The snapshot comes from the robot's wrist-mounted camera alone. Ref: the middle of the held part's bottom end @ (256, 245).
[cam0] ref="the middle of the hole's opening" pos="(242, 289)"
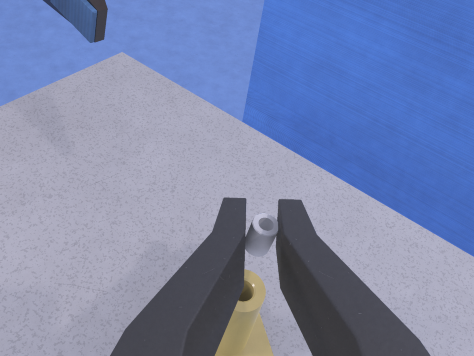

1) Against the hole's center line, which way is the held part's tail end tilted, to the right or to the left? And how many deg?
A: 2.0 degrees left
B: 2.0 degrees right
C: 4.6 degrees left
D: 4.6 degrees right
D
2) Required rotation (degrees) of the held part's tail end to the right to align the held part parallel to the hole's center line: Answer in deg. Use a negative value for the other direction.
-4.6
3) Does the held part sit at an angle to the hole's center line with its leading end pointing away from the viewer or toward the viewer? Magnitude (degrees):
toward, 1.5 degrees
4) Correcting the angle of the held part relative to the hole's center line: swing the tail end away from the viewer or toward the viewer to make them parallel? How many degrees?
toward, 1.5 degrees
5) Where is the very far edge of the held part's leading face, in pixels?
(259, 235)
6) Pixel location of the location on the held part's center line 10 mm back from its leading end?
(262, 232)
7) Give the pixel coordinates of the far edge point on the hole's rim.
(245, 279)
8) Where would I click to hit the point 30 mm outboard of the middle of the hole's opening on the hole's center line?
(252, 258)
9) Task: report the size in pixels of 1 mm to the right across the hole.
1.9
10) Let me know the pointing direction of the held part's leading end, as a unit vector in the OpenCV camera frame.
[-0.22, 0.66, 0.72]
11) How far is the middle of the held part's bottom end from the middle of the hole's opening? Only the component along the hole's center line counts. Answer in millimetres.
40.9 mm
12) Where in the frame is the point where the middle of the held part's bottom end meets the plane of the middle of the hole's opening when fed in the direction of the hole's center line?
(243, 289)
